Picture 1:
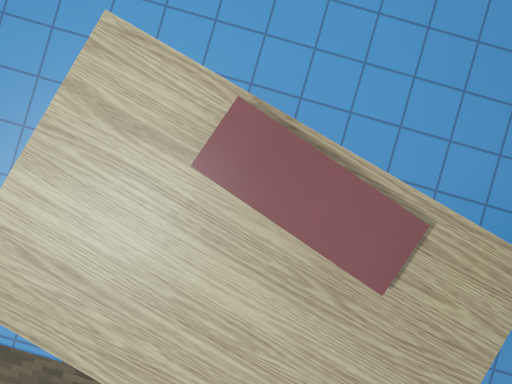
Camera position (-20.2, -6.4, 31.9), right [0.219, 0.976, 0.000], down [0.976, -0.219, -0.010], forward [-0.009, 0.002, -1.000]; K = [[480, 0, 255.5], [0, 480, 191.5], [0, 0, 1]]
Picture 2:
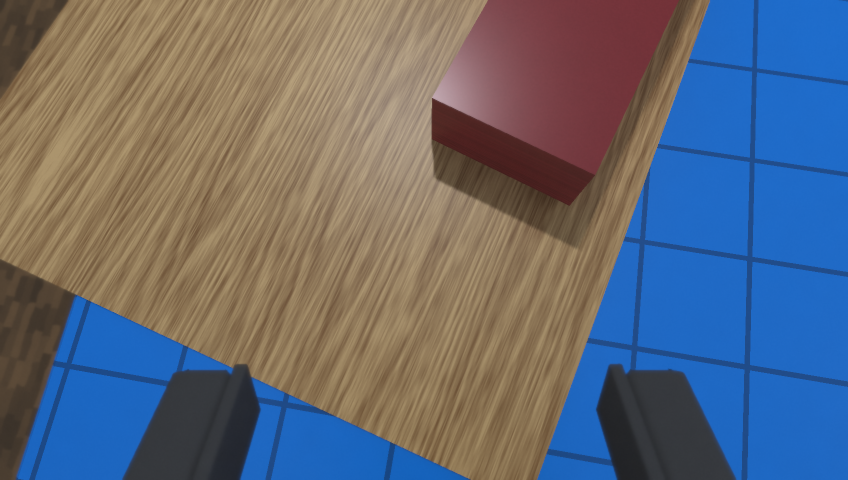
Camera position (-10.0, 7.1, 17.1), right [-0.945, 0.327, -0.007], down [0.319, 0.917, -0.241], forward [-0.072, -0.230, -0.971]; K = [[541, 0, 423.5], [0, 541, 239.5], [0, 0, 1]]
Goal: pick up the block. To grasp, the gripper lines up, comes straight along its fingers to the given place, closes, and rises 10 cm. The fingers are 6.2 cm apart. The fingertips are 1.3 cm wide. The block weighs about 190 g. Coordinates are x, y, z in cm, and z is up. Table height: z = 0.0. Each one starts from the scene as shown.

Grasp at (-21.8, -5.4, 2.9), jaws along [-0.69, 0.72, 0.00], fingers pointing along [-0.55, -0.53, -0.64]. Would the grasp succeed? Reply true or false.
true

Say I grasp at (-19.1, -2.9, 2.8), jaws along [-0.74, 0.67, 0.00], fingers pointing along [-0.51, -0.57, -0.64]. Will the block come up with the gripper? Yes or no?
Yes

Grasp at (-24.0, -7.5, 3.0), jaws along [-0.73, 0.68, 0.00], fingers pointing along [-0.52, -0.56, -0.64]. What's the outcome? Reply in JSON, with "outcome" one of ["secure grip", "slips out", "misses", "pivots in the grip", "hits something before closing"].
{"outcome": "secure grip"}

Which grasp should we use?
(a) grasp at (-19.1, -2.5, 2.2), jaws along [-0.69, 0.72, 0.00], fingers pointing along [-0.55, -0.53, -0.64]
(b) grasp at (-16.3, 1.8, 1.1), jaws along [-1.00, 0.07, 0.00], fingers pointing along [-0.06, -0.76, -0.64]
(a)
